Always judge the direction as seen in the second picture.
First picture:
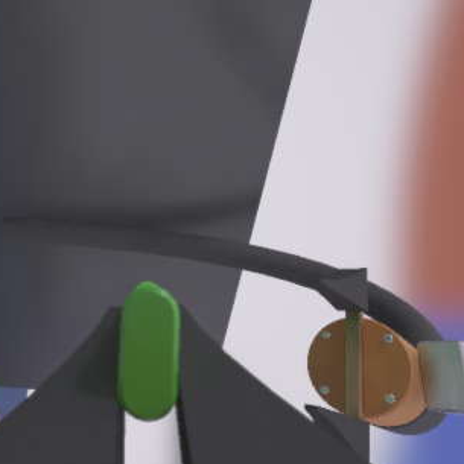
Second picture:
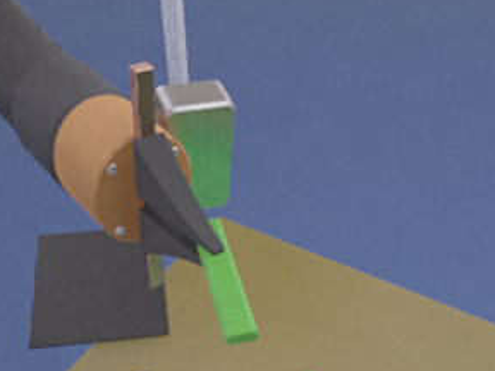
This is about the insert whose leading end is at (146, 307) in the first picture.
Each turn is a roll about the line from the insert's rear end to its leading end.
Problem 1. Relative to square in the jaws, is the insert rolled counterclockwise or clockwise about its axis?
Counterclockwise
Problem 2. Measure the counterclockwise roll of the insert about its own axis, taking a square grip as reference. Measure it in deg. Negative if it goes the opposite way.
5
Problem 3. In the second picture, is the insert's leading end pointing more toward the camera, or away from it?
Toward
